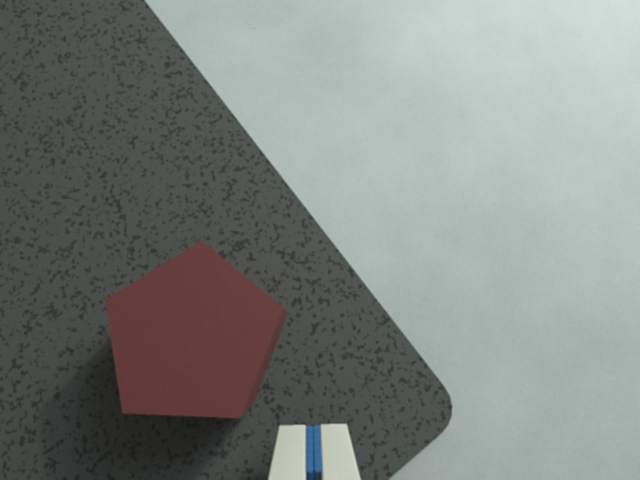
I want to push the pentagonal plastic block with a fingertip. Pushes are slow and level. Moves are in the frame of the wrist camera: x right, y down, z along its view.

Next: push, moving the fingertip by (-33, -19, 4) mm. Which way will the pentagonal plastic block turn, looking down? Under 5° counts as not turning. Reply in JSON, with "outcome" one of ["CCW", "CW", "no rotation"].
{"outcome": "CW"}

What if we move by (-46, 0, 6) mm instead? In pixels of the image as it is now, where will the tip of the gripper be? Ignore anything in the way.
(177, 437)
